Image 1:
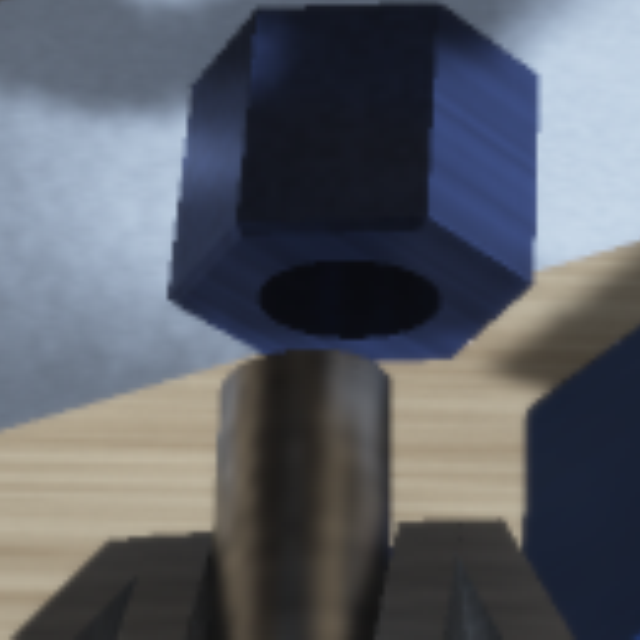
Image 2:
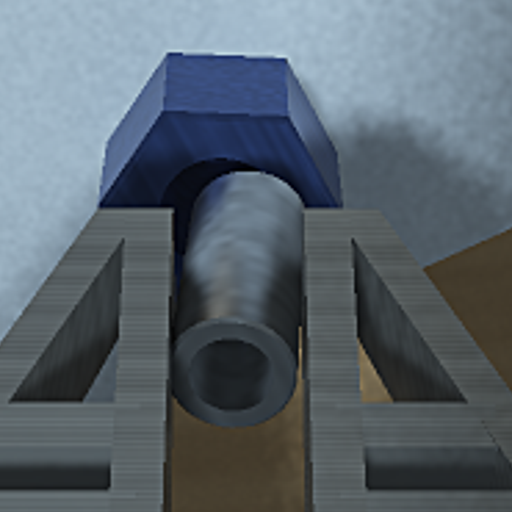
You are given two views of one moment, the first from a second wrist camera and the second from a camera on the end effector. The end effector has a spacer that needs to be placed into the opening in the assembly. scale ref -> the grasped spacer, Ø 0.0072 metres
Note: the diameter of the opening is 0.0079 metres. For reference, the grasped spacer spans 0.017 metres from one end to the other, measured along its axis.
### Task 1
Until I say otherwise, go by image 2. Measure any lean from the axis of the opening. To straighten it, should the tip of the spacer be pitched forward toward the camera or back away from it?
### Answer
The tip should be pitched back away from the camera.
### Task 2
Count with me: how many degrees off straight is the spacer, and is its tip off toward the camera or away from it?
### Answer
3 degrees, toward the camera.
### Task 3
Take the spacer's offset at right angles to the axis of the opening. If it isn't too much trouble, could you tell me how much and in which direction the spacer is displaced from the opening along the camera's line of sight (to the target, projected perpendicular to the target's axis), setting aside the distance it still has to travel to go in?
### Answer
1.1 mm toward the camera
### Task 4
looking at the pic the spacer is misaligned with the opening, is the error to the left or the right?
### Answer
to the right
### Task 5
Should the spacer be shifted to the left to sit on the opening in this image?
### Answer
Yes
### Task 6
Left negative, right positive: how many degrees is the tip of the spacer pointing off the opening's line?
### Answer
4°
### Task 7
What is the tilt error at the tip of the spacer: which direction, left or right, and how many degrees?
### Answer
Right, 4°
